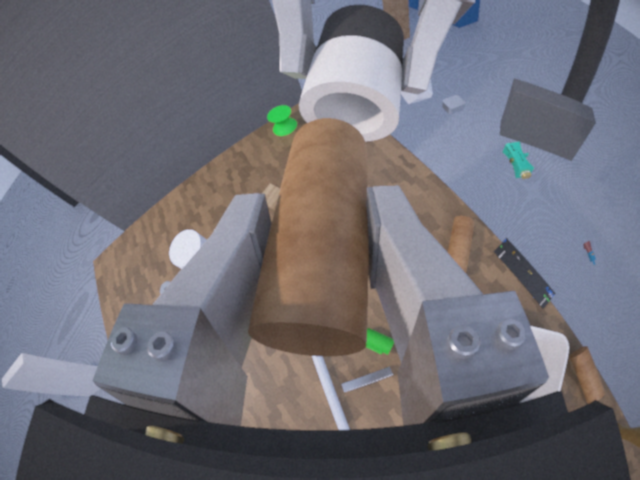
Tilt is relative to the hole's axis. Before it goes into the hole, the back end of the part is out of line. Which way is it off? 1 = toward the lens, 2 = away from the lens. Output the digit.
1
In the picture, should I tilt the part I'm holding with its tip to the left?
No
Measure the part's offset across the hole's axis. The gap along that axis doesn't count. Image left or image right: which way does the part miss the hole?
Image left
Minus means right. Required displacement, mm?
-4.2 mm
